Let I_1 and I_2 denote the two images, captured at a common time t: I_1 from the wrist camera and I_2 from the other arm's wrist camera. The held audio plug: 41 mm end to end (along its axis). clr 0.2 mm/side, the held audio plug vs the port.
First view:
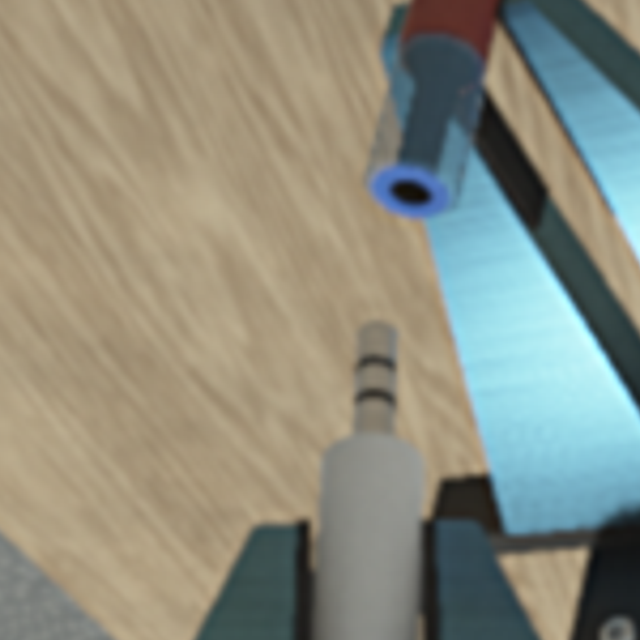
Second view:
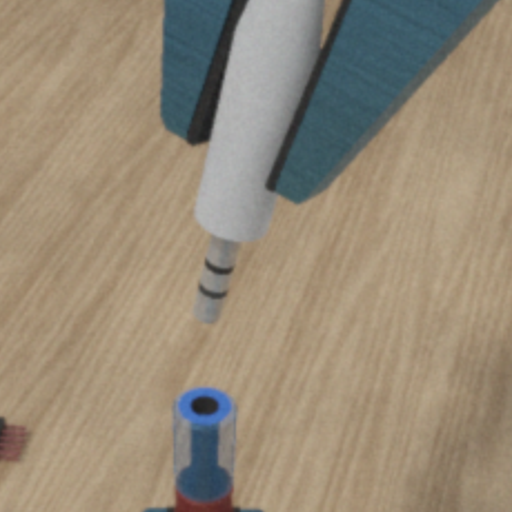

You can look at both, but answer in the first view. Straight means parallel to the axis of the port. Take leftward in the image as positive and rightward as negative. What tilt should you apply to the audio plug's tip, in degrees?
-9°

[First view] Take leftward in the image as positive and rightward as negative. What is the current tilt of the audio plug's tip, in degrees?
9°

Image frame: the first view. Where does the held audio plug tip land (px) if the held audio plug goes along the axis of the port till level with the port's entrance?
(410, 192)

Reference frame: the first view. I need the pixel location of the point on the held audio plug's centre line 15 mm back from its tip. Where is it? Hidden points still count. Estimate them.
(372, 473)

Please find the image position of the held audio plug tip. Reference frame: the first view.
(377, 329)

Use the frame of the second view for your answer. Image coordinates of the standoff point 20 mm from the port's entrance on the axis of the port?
(206, 283)

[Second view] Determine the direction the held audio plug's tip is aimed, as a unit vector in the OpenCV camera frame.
[-0.25, 0.66, 0.71]

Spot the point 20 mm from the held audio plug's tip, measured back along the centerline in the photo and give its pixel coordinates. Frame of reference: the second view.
(244, 171)

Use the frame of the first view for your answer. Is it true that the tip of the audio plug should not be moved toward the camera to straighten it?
No

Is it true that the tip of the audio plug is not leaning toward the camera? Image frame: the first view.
Yes

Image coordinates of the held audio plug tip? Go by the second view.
(205, 317)

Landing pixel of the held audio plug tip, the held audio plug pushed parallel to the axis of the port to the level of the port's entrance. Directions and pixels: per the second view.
(204, 405)

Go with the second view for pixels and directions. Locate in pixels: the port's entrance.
(204, 405)

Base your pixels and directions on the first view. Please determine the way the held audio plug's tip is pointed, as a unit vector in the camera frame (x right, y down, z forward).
[-0.01, -0.84, 0.55]

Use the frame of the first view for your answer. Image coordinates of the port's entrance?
(410, 192)

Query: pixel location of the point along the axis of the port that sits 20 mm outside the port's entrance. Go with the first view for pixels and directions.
(366, 378)
